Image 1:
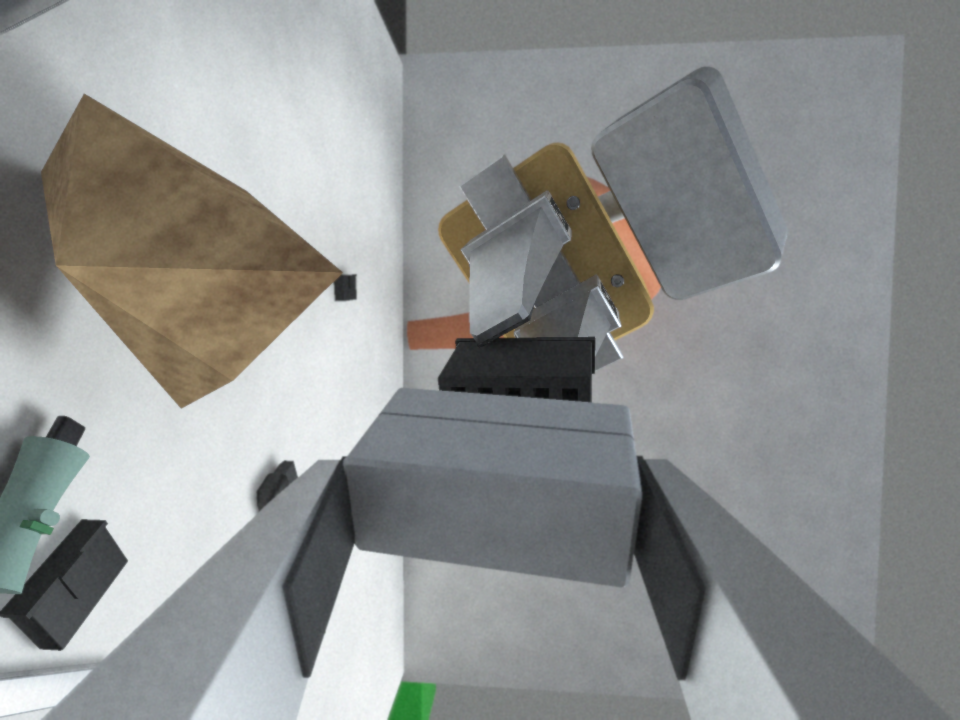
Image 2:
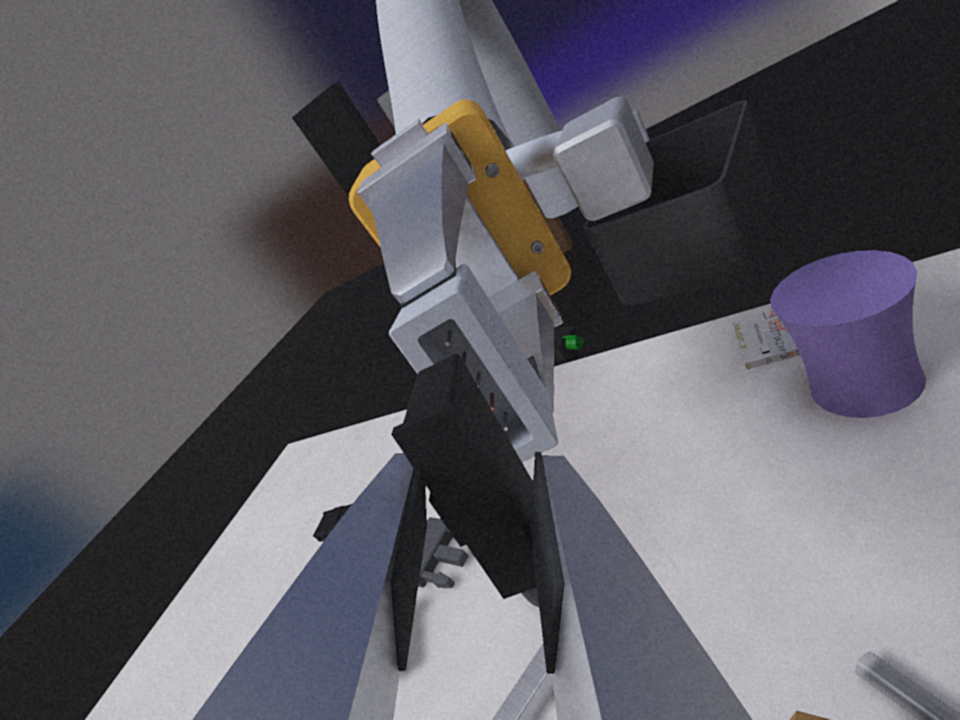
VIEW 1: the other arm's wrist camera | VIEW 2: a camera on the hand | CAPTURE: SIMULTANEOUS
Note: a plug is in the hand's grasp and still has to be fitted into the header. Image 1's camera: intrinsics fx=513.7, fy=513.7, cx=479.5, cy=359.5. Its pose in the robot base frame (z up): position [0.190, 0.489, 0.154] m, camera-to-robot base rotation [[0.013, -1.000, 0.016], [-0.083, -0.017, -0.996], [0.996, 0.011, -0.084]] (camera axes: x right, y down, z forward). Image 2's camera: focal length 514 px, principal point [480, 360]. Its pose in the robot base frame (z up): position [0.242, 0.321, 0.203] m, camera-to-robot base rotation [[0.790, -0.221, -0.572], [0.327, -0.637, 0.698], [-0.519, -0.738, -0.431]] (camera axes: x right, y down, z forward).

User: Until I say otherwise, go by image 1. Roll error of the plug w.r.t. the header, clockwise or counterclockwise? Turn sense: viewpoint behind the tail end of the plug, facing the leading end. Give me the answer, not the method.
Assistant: clockwise

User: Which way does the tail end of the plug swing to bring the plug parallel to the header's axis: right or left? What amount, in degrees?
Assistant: 0°

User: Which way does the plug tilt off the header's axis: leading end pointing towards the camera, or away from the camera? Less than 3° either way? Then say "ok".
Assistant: ok

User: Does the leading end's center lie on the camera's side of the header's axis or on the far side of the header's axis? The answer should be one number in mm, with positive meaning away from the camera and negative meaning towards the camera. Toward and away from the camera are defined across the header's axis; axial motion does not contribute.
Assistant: 0

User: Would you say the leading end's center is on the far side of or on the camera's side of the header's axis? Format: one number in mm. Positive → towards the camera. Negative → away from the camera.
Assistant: 0

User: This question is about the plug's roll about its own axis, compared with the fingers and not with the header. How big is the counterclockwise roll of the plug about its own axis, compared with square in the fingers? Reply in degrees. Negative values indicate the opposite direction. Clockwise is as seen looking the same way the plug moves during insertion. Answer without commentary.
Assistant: 28
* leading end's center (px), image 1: [513, 394]
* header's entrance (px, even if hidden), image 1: [508, 437]
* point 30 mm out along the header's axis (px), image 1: [526, 370]
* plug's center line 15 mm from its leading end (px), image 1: [521, 365]
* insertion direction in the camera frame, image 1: [-0.19, 0.39, -0.90]
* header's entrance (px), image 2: [477, 391]
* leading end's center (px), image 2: [480, 434]
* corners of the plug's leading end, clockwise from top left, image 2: [416, 372], [458, 351], [539, 490], [500, 506]
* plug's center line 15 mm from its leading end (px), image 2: [479, 483]
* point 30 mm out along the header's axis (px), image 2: [470, 476]
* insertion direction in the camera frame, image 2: [0.03, -0.40, 0.92]
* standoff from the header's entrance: 16 mm
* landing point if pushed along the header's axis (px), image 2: [483, 394]
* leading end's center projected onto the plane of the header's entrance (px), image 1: [501, 433]

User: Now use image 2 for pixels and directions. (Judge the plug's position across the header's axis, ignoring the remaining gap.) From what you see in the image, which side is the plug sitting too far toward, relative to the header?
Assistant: The right

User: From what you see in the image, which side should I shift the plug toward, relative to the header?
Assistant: The left
